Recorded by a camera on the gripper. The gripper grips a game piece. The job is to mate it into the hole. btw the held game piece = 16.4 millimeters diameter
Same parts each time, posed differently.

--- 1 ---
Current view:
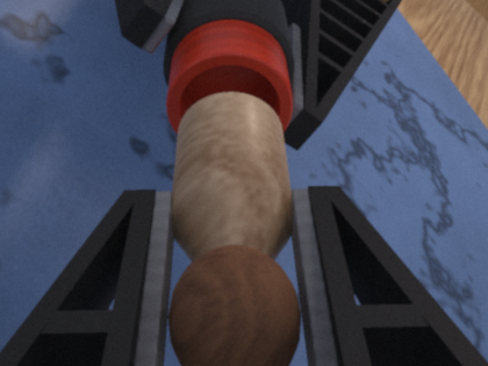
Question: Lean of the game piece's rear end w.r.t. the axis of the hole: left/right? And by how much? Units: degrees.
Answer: 0°
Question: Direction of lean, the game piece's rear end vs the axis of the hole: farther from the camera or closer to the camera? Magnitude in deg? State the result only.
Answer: 0°
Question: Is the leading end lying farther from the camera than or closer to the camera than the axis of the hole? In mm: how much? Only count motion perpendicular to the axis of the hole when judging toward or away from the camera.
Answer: 0.0 mm
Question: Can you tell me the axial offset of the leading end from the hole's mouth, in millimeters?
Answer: 6.8

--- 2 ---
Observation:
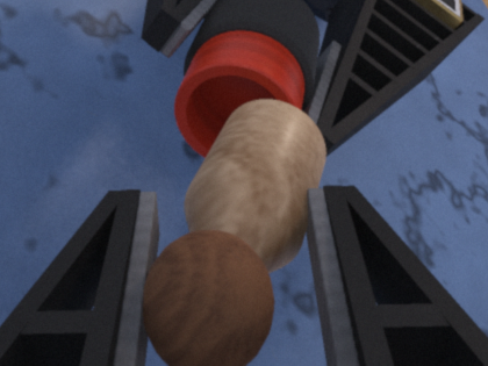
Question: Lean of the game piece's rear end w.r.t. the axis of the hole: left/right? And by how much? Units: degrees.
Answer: 7° left
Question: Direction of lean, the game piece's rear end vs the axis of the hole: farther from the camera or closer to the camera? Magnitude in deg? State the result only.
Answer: 3° closer
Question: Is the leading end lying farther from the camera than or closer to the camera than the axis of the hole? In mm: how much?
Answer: 1.7 mm closer
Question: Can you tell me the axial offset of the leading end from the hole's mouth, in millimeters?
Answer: 5.7

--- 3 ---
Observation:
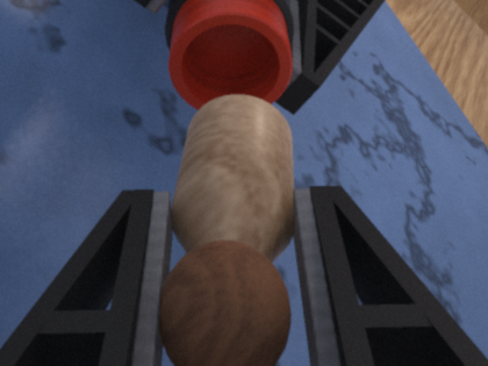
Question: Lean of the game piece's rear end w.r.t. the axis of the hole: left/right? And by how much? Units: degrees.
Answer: 5° left
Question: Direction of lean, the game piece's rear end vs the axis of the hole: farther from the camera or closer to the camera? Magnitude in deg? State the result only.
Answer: 3° closer
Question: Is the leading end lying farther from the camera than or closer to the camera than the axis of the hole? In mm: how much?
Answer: 5.6 mm farther
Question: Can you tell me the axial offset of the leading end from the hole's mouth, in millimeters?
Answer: 11.5

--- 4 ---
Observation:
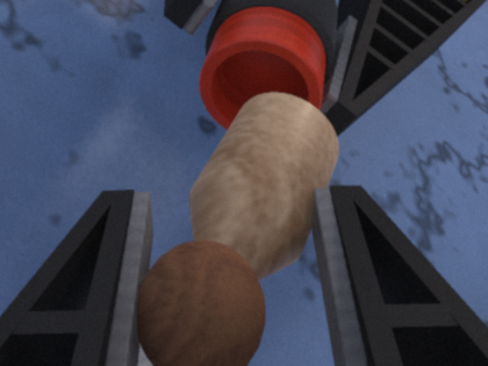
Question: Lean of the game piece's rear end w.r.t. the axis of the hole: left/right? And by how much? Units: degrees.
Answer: 12° left
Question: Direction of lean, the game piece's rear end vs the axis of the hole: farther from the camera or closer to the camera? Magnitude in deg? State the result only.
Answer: 3° farther
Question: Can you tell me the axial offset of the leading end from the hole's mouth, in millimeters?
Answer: 9.9

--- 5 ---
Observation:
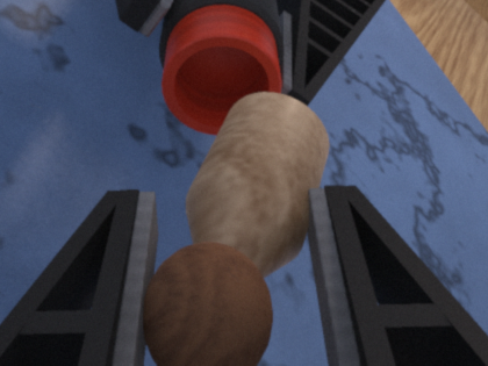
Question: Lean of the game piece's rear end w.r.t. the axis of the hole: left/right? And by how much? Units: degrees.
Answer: 19° left
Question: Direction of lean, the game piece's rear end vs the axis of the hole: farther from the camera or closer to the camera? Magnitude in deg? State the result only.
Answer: 0°
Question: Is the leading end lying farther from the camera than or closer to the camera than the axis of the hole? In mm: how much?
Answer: 0.3 mm closer
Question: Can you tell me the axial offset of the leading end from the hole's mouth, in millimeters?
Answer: 14.1

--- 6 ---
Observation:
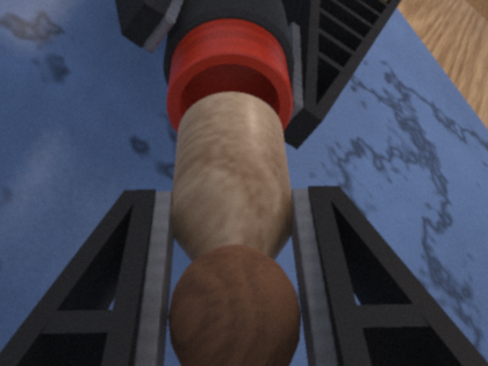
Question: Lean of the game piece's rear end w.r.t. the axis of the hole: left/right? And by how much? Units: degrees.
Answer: 0°
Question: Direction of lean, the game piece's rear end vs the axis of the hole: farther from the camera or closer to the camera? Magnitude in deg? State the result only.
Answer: 0°
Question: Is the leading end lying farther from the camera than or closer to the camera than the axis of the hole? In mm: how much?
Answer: 0.0 mm
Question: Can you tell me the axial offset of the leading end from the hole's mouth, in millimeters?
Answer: 7.2

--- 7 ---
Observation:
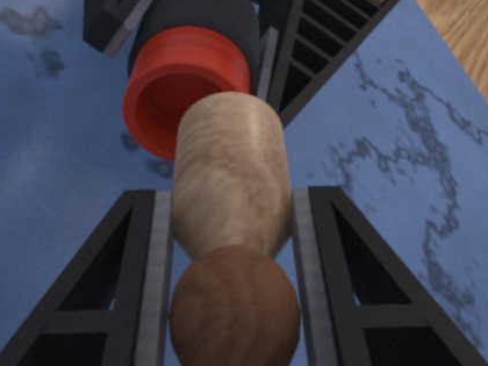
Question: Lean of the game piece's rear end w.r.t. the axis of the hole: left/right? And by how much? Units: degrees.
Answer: 4° right
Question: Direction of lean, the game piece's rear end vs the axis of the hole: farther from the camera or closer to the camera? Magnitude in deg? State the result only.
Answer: 2° closer
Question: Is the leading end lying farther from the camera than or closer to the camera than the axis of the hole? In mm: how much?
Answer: 2.4 mm closer
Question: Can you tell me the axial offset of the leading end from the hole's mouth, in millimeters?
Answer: 6.1

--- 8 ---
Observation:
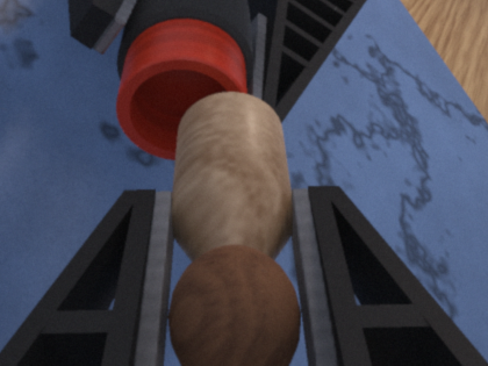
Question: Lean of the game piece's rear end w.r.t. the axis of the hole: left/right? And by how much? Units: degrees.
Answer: 0°
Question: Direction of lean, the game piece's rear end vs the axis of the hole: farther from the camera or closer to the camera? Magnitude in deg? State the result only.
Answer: 4° closer
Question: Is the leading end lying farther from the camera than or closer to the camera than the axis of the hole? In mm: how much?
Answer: 1.4 mm farther
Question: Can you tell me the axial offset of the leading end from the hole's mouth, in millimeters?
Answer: 3.3
